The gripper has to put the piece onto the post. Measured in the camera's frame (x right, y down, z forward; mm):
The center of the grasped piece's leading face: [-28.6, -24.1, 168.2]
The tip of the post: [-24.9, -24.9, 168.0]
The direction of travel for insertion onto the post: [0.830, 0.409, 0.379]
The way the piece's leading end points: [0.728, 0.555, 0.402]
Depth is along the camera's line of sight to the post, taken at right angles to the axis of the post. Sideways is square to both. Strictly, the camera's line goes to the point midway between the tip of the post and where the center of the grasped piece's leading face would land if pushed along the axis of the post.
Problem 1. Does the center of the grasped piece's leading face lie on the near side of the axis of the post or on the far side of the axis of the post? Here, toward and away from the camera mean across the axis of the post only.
Far side
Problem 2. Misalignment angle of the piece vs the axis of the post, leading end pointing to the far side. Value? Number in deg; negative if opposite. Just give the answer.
+1.2
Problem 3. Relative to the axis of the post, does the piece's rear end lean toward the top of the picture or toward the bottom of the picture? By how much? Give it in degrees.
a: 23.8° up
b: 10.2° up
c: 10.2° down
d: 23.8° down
b
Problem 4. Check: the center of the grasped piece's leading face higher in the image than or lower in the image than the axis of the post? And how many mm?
Lower, 2 mm
